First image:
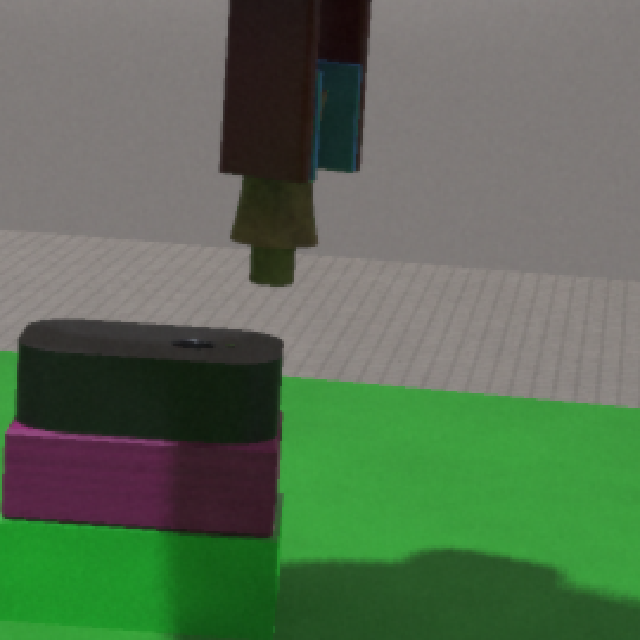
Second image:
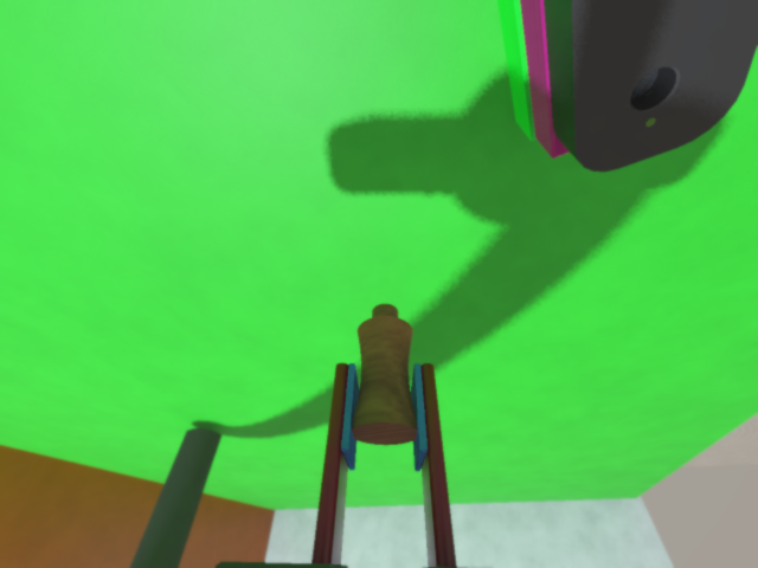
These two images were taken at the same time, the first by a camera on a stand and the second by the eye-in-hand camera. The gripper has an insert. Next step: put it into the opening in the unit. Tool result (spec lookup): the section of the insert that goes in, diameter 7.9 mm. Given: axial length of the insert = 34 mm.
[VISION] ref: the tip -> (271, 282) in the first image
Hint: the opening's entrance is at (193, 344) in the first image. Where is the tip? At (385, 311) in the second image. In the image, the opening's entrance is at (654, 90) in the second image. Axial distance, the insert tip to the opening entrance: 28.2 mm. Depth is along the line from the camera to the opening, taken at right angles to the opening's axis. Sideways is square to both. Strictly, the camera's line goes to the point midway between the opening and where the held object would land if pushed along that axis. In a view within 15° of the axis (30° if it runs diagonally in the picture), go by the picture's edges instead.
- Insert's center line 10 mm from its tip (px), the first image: (274, 226)
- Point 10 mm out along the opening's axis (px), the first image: (195, 296)
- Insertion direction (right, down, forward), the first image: [-0.05, 0.98, 0.17]
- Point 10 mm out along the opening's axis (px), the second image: (681, 104)
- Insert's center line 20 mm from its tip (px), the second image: (384, 374)
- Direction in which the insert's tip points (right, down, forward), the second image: [0.02, -0.73, 0.68]
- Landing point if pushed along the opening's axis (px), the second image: (385, 248)
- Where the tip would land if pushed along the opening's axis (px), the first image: (261, 437)

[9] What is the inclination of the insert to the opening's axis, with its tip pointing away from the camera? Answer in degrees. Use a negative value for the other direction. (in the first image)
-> 0

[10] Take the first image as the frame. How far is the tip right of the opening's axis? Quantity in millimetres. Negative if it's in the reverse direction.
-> +14.2

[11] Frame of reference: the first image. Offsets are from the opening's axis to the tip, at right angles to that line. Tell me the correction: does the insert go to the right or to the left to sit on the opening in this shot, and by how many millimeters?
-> To the left, 14.2 millimeters

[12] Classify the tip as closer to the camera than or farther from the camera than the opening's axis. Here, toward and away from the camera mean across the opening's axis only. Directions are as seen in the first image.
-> Closer
